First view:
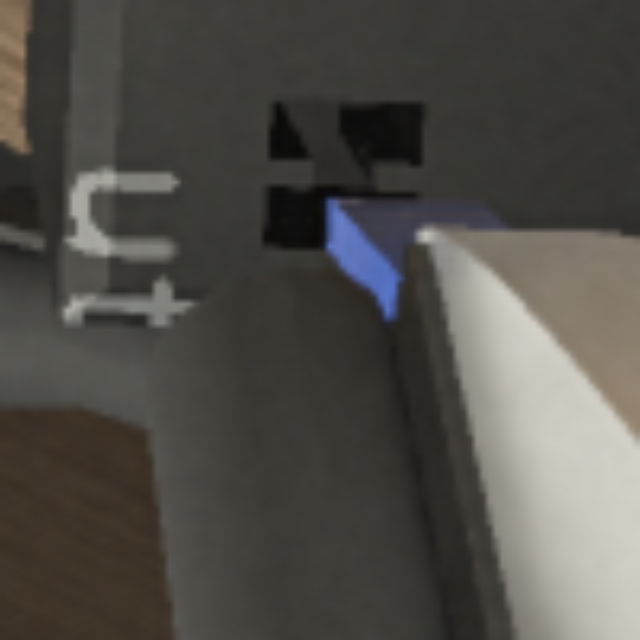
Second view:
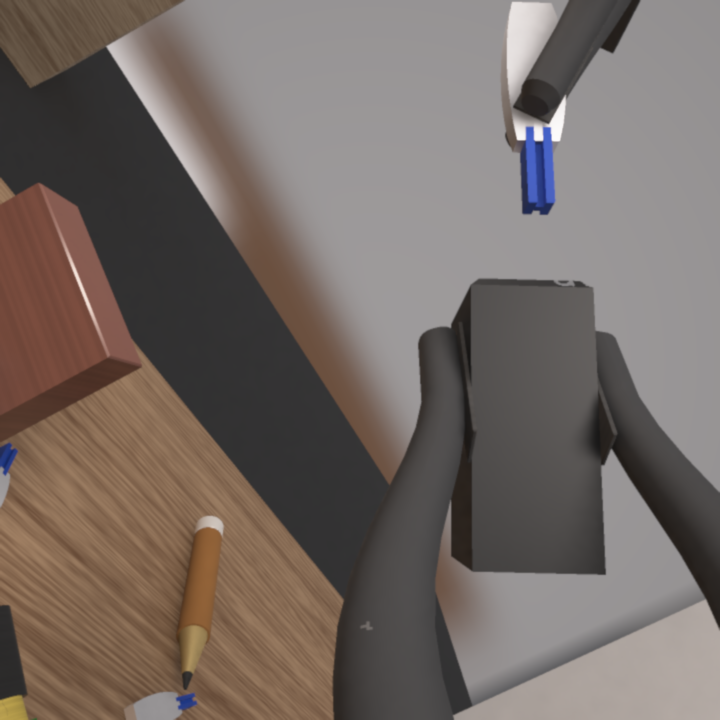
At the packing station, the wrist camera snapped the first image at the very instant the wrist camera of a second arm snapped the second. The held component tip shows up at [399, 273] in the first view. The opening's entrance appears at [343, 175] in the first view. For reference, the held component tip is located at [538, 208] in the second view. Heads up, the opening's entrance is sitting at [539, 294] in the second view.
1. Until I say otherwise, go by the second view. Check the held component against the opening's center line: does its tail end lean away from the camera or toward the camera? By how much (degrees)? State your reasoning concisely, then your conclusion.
Tip at [538, 208]
30 mm back along its center line: [532, 83]
If it were straight, that would be at [534, 77]
The difference has a component of 5.4 px away from the camera
At about 2.8 px/mm, that's 5.4 / 2.8 = 1.9 mm
Its tail end leans asin(1.9 / 30) = 4° that way, so its tip points toward the camera
Answer: 4° away
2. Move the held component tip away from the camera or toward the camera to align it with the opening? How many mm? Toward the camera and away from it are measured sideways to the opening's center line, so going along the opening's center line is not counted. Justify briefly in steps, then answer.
Tip at [538, 208], opening at [539, 294]
Gap along the axis ≈ 18.4 mm
Pushed straight in, it lands at [540, 295]
Its miss has a component of 0.3 px away from the camera
Scale that way ≈ 1.47 px/mm
Offset = 0.3 / 1.47 = 0.2 mm
Answer: 0.2 mm toward
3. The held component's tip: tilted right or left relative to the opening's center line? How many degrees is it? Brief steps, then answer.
Tip at [538, 208]
30 mm back along its center line: [532, 83]
If it were straight, that would be at [534, 77]
The difference has a component of 2.4 px left
At about 4.83 px/mm, that's 2.4 / 4.83 = 0.5 mm
Its tail end leans asin(0.5 / 30) = 1° that way, so its tip points right
Answer: 1° right
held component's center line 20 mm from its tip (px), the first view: [516, 403]
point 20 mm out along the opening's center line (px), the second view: [537, 201]
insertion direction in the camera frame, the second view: [-0.02, 0.98, -0.20]
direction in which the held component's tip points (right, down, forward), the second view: [-0.02, 0.97, -0.26]
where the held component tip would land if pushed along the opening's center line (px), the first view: [346, 181]
